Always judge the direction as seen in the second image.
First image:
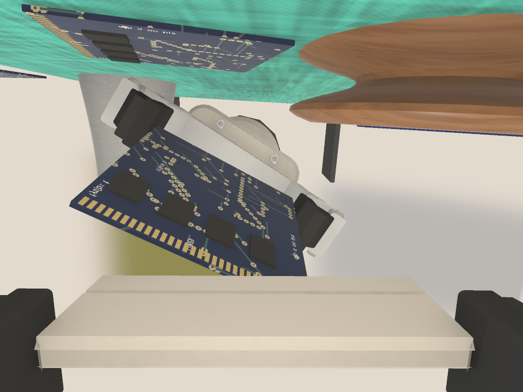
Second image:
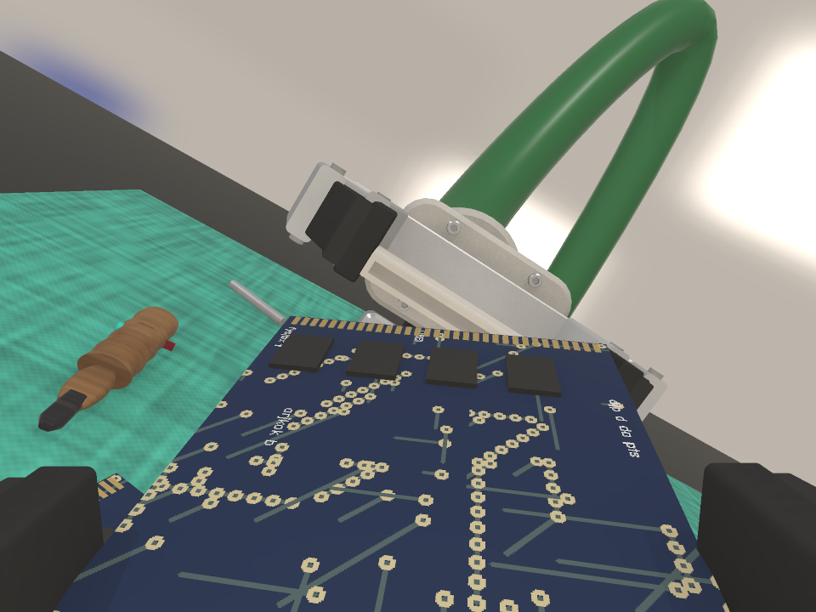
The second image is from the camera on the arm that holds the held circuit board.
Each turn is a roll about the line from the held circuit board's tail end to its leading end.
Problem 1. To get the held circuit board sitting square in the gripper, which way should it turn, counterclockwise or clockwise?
Counterclockwise
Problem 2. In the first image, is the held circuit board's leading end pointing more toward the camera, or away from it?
Toward
